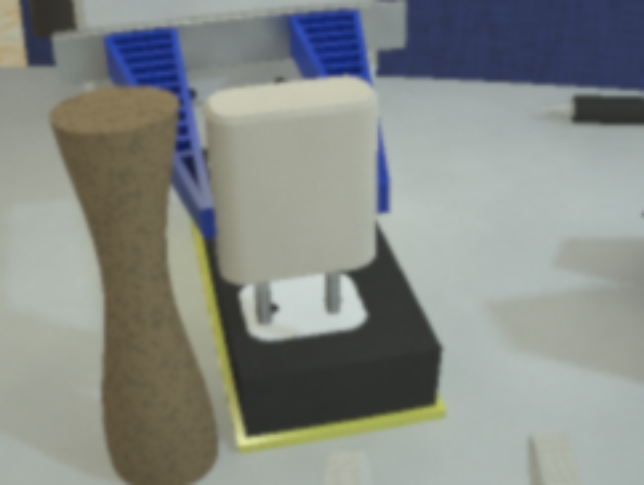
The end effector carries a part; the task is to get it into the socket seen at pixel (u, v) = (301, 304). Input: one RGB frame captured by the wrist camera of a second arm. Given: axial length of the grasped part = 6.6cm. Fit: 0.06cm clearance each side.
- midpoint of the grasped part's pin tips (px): (299, 316)
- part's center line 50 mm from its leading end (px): (292, 155)
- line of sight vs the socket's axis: 51 degrees
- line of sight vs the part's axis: 50 degrees
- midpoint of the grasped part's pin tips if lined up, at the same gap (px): (301, 273)
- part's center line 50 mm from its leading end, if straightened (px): (296, 154)
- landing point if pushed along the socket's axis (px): (299, 347)

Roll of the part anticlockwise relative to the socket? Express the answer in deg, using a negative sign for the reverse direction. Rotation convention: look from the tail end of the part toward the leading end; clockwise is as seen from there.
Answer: 0

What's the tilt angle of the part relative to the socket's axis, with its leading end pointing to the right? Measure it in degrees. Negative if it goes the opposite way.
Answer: 1

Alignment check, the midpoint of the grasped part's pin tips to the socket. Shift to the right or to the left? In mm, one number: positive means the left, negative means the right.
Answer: -0.8

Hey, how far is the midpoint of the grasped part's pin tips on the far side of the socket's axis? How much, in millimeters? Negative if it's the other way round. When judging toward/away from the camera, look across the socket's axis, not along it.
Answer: -19.4

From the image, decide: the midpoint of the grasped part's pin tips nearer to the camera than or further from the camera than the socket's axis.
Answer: nearer

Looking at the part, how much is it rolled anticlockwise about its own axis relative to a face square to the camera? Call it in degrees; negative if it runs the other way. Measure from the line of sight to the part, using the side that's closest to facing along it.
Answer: 10
